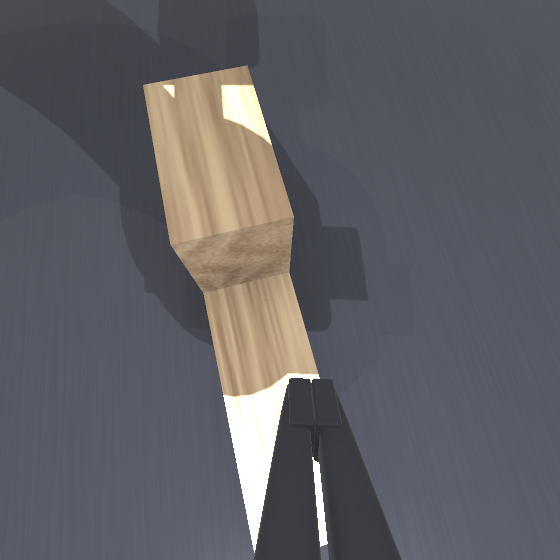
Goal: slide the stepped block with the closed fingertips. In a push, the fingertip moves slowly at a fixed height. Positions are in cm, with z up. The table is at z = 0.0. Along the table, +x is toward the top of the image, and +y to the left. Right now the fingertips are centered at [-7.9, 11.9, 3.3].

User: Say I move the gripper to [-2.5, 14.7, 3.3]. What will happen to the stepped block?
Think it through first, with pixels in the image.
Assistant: The push goes from [309, 395] to [230, 242].
In the image, it goes mostly up.
The center of mass is at [240, 258]. Projected to the push's height, it's at [238, 249].
The push's line passes through the center of mass.
Pushing up, through the center of mass, slides it with almost no turn.
Answer: It slides along with almost no turn.

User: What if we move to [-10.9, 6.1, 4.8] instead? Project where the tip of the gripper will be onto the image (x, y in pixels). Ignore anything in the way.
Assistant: [548, 517]

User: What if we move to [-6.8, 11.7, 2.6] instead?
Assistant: [314, 362]

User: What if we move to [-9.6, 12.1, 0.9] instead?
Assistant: [299, 444]

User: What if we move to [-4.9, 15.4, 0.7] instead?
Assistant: [220, 321]
